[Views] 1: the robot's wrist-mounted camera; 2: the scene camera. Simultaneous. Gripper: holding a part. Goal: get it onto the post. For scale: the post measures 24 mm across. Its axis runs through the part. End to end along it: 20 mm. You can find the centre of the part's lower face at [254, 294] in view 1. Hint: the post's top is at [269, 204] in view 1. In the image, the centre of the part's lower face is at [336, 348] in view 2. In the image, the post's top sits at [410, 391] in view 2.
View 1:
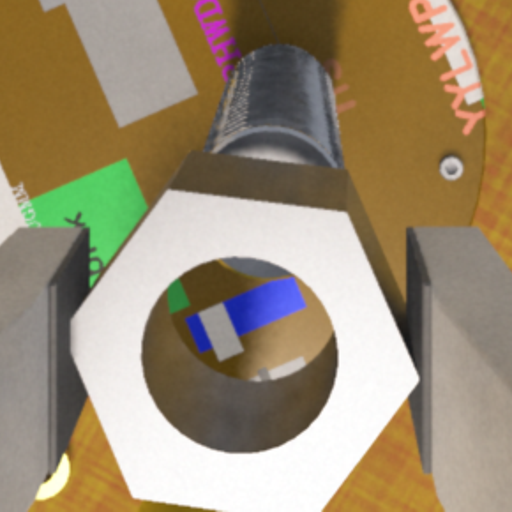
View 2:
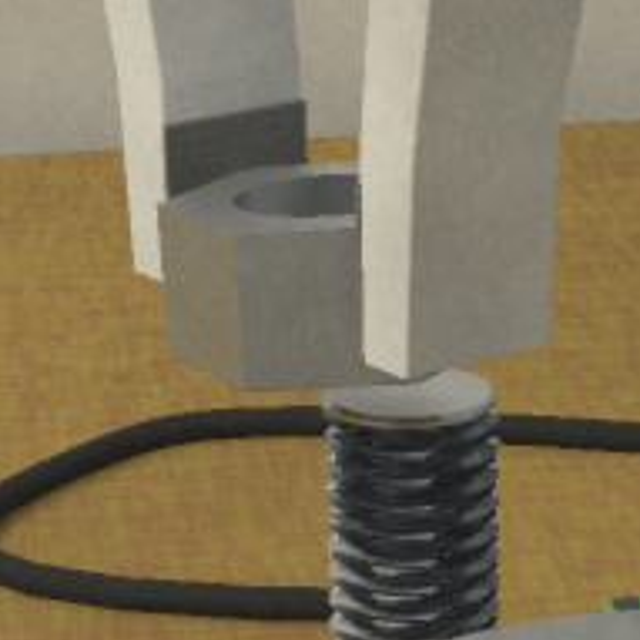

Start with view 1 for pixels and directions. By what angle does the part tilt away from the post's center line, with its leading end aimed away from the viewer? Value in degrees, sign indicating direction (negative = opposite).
0

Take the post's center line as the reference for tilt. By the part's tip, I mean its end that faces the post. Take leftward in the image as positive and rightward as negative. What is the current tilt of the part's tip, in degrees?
-3°

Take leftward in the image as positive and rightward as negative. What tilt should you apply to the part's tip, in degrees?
3°

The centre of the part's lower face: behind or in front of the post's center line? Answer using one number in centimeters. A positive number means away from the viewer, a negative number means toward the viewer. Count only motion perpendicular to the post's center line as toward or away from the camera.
1.1

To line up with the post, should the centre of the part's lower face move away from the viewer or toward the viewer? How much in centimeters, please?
toward, 1.1 cm

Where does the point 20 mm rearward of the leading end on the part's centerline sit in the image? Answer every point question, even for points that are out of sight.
[239, 354]

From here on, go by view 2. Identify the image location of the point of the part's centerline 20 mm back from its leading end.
[327, 198]

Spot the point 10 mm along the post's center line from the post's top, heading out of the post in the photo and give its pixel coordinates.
[408, 318]

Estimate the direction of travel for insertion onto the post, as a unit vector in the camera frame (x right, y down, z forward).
[0.04, 0.90, 0.42]

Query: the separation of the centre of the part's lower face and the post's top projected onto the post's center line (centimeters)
0.8 cm

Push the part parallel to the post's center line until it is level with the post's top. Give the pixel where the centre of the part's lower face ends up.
[337, 403]

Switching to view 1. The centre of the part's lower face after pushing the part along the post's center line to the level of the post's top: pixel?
[256, 275]

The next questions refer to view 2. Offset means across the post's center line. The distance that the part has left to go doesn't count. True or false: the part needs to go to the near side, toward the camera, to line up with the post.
False

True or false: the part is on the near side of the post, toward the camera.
True
